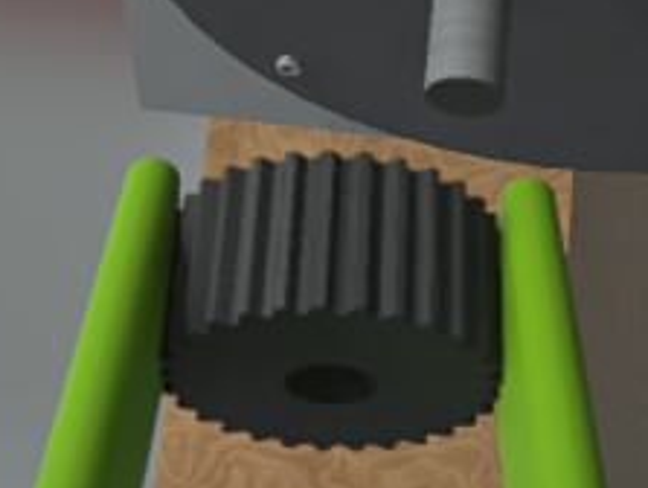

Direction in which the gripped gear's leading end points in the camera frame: [0.03, -0.74, 0.67]
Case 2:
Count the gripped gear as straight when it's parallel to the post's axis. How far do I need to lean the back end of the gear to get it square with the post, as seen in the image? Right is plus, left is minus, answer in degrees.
-4.1°
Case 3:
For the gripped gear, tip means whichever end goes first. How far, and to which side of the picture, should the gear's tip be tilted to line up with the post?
4.1° to the right
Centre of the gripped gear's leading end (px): (338, 234)
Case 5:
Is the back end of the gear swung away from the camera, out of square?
No
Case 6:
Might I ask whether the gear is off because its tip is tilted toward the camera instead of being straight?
No
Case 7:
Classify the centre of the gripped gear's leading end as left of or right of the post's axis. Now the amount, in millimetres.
Left, 12.0 mm
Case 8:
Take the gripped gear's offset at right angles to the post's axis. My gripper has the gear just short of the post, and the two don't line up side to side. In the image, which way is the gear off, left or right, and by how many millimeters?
Left, 12.0 mm
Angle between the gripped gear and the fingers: 29.1°
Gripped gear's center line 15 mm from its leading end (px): (331, 370)
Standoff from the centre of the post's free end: 16.1 mm
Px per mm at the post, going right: 9.0
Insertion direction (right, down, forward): [0.11, -0.77, 0.62]
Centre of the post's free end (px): (464, 97)
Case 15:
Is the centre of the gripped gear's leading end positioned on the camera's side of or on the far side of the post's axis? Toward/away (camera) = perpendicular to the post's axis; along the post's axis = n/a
Far side
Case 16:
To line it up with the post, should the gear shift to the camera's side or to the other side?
the camera's side
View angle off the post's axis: 60.8°
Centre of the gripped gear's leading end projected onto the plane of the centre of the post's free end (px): (355, 101)
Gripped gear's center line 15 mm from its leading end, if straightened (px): (320, 373)
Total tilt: 5.5°
